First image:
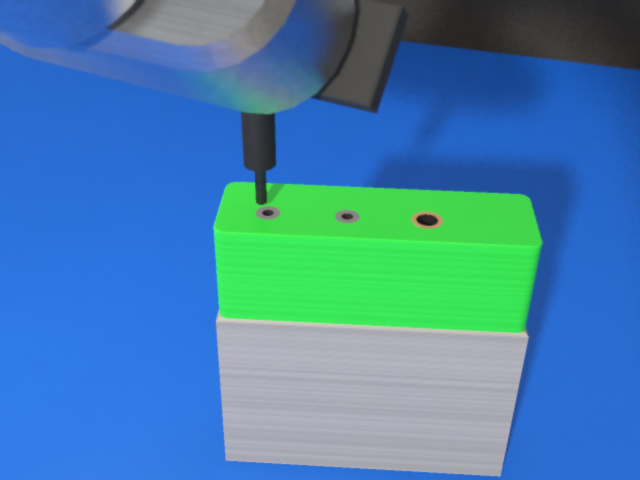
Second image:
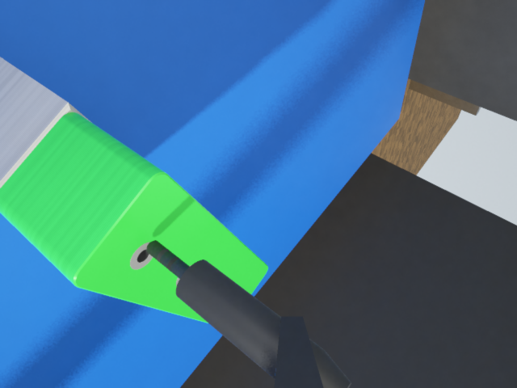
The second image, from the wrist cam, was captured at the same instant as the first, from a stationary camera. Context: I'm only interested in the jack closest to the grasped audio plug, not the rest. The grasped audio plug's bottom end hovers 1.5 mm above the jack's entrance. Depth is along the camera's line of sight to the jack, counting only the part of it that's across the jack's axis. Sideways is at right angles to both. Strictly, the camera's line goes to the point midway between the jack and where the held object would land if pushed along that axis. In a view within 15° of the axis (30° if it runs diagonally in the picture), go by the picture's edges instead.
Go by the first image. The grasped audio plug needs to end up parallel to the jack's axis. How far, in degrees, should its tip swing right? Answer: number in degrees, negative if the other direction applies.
-1

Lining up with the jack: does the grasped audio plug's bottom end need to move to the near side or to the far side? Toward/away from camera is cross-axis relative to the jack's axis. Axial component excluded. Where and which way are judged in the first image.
Near side

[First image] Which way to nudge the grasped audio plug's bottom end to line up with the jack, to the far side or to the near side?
Near side
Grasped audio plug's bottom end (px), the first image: x=261, y=203
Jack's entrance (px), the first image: x=268, y=212
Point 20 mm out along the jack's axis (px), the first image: x=266, y=156
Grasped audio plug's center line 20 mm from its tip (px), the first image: x=259, y=146
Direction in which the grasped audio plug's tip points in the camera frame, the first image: [-0.01, 0.83, 0.56]
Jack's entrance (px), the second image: x=143, y=255
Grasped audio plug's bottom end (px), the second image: x=150, y=245
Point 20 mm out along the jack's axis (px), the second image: x=202, y=305
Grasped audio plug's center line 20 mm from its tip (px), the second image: x=212, y=294
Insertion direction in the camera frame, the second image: [-0.77, -0.48, 0.43]
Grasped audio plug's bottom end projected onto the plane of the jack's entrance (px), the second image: x=146, y=242
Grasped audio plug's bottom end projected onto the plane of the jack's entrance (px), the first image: x=261, y=207

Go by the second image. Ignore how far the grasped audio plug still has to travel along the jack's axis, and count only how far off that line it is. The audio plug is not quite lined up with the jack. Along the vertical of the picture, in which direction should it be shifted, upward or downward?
Downward

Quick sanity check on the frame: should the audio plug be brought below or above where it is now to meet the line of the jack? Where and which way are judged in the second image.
Below
